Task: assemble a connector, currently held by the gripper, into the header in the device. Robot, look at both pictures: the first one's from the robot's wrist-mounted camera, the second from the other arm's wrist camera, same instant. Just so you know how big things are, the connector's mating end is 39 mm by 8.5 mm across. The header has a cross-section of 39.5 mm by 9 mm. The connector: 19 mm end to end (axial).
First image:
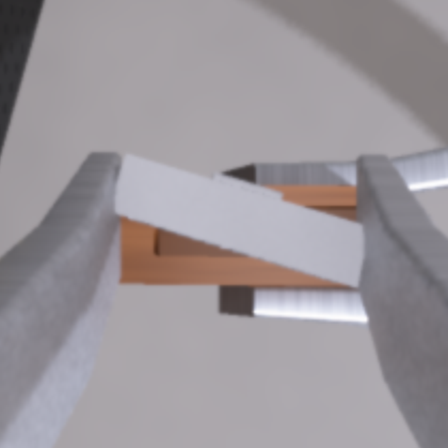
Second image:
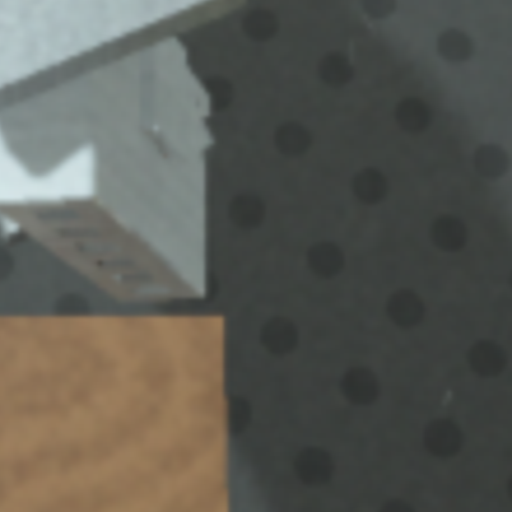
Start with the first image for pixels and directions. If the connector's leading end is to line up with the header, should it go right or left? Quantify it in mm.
right, 3.3 mm
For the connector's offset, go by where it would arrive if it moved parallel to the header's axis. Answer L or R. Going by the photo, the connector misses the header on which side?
L
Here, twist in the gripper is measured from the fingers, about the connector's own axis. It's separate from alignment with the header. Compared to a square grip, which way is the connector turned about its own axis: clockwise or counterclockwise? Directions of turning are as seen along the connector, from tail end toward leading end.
clockwise
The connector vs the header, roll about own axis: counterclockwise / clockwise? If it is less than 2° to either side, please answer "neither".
clockwise
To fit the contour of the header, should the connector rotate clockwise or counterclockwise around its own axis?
counterclockwise
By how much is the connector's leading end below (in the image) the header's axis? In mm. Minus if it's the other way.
-0.4
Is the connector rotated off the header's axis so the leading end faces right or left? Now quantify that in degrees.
left, 3°
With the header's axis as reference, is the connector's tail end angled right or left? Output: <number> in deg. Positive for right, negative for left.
3
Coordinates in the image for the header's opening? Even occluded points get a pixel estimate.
(258, 230)
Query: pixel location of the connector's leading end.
(238, 225)
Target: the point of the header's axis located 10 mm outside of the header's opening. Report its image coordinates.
(257, 228)
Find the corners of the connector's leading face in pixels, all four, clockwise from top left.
(141, 169), (351, 233), (340, 284), (126, 218)
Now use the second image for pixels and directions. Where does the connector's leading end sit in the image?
(107, 256)
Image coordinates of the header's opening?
(103, 384)
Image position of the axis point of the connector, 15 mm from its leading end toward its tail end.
(107, 83)
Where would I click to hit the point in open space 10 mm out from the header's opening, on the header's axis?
(103, 261)
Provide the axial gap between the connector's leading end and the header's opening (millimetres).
11.3 mm
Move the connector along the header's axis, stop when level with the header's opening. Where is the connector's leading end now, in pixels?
(107, 392)
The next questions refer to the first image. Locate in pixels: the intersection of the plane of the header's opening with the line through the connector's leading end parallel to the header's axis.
(241, 228)
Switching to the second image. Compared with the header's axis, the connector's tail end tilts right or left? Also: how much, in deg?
0°
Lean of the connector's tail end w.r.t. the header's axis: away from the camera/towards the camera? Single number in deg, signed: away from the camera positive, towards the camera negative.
-3
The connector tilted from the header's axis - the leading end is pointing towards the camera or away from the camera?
away
